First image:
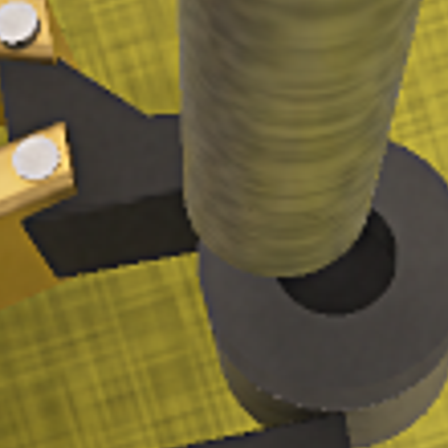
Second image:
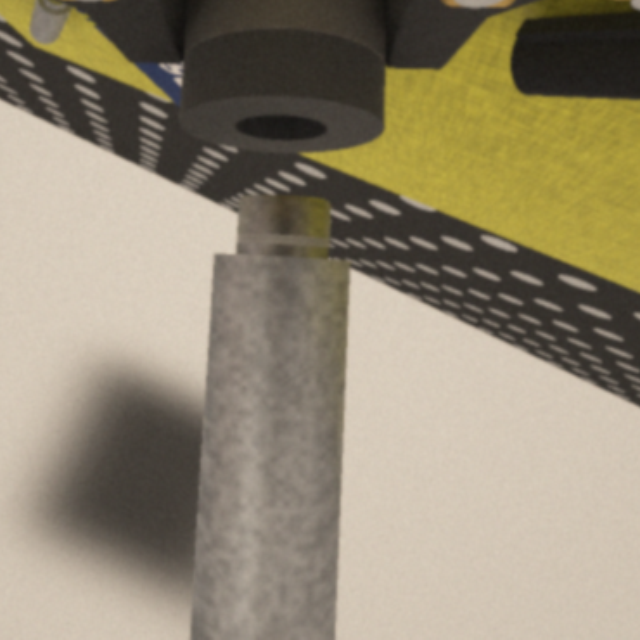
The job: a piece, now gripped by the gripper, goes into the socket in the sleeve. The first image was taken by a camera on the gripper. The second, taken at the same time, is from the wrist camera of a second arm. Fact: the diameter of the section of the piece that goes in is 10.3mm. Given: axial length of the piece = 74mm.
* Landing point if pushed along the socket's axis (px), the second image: x=288, y=116
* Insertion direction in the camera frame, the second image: [0.04, -0.98, 0.18]
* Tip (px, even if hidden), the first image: x=274, y=217
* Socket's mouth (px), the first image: x=335, y=255
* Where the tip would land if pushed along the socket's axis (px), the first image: x=279, y=256
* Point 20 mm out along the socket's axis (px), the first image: x=334, y=168
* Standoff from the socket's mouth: 9.6 mm
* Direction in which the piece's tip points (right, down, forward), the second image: [0.06, -0.99, 0.11]
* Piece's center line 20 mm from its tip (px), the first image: x=285, y=118
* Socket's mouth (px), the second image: x=281, y=128
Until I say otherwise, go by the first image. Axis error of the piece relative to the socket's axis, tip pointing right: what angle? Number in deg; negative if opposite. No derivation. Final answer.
-4
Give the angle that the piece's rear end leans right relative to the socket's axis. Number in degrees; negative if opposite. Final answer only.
4
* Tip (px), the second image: x=285, y=199
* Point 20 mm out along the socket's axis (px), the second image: x=274, y=294
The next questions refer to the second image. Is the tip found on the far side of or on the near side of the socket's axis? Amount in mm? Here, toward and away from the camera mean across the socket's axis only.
5.0 mm to the near side
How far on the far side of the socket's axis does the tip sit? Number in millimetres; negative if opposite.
-5.0
